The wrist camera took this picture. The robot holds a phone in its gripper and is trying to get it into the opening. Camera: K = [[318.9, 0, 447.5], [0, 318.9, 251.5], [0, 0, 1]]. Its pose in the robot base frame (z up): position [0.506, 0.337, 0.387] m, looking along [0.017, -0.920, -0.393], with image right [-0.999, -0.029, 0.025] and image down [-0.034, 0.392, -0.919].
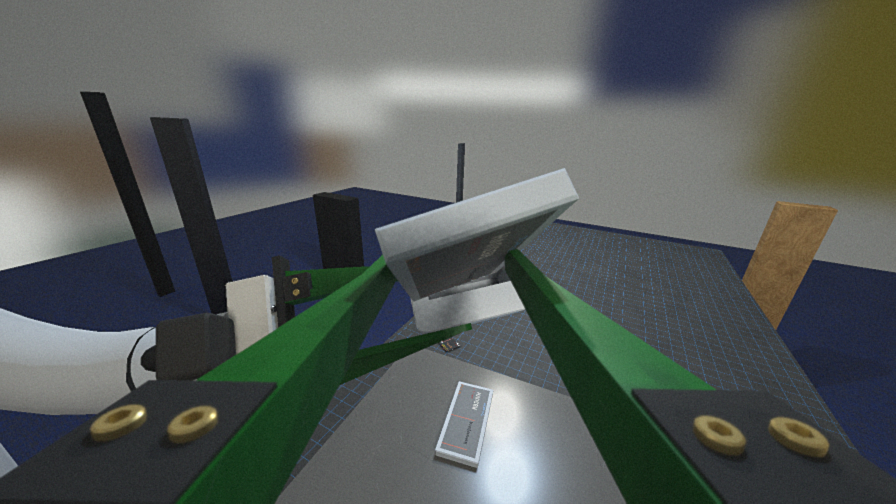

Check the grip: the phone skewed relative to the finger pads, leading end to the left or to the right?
left
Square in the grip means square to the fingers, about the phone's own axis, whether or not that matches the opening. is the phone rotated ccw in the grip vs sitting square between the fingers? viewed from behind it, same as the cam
yes
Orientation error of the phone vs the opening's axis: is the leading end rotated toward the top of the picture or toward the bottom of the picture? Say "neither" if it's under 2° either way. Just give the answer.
neither
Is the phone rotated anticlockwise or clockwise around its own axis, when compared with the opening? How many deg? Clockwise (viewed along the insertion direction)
anticlockwise, 7°
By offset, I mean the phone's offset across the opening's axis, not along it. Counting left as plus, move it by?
-10.3 mm
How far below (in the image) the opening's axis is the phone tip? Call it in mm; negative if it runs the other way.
0.5
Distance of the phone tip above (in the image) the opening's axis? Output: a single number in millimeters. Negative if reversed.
-0.5
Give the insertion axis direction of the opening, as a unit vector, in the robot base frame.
[0.00, -0.79, -0.61]
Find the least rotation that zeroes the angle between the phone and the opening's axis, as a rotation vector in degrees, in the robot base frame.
[1, 2, -2]
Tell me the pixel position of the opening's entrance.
(468, 282)
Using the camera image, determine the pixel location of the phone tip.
(452, 279)
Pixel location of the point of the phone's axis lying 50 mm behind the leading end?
(459, 263)
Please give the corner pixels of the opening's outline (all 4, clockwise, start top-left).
(425, 283), (507, 264), (511, 280), (428, 300)
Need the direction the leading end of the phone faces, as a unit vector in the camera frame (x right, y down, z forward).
[-0.05, 0.23, 0.97]
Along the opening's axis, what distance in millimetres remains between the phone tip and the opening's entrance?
Unclear from nearly end-on: roughly 0 to 20 mm. A side view would help.
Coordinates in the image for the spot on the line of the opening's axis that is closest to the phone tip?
(469, 279)
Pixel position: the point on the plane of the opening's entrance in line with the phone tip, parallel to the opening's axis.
(452, 282)
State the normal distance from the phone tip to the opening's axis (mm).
10.3 mm
